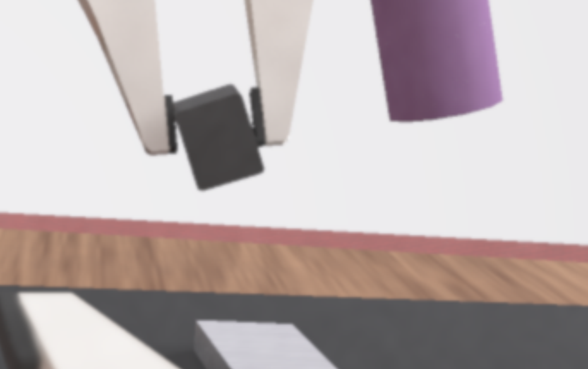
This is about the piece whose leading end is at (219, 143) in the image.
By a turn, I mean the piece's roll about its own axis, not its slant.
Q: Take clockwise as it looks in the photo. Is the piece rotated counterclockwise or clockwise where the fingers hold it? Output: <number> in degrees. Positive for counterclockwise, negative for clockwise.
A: +14
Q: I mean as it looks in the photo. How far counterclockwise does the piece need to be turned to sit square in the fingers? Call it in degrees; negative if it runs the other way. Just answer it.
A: -14
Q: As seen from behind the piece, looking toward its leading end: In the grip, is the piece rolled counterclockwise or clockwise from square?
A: Clockwise
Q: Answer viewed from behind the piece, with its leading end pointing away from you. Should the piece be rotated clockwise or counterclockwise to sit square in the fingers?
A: Counterclockwise
